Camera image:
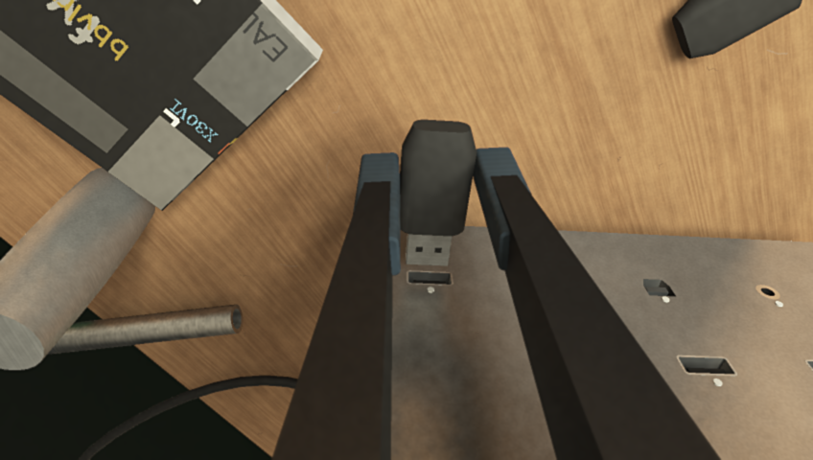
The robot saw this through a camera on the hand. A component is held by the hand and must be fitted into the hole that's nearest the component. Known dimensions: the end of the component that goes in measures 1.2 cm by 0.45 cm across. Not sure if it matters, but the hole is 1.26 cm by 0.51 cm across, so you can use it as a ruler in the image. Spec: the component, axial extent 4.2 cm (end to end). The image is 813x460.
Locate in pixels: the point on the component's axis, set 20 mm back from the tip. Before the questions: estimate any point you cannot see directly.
(433, 201)

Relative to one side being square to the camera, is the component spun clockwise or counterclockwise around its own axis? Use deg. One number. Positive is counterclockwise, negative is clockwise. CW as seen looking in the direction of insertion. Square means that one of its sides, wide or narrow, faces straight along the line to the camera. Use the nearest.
+7

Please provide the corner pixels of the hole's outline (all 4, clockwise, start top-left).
(408, 271), (450, 273), (451, 284), (408, 282)

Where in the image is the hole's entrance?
(429, 278)

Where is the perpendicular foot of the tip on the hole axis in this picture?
(431, 261)

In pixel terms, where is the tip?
(426, 260)

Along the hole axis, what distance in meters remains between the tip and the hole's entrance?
0.0062 m

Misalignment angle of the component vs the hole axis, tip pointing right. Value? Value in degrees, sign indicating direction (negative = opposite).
0

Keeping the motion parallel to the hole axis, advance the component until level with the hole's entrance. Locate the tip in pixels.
(424, 277)

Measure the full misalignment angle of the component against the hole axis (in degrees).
0

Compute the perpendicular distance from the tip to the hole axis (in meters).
0.0015
